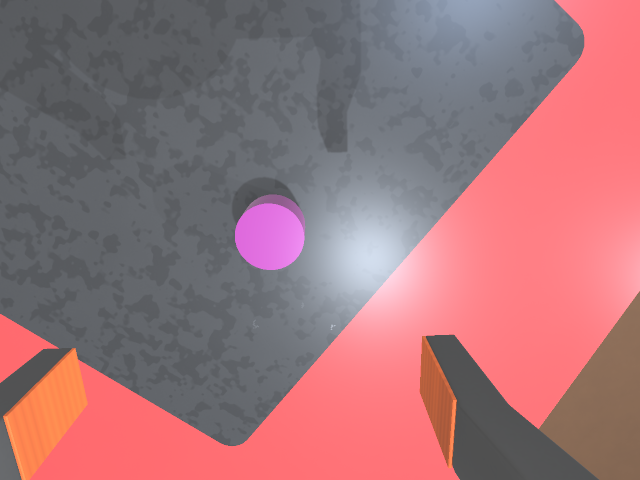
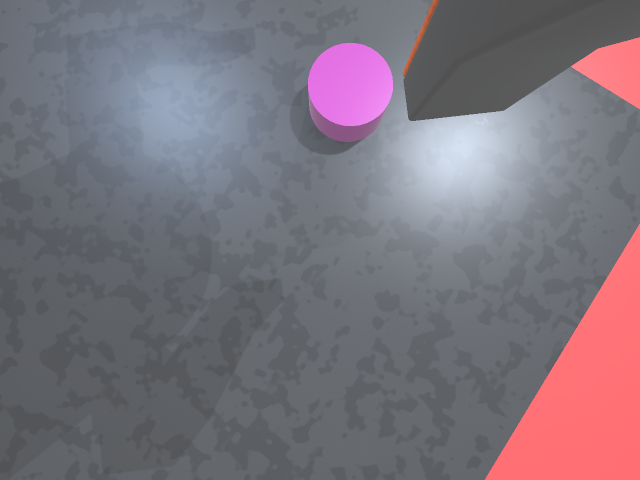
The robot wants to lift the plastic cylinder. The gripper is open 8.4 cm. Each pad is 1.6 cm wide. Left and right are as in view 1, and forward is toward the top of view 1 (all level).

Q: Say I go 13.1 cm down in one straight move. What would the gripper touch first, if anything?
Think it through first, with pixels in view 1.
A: Path of the gripper's tip: (251, 370) to (285, 229)
Height above the table: 11.9 cm to -1.3 cm
After 11.9 cm, a finger hits the table at (199, 223).
Answer: The table
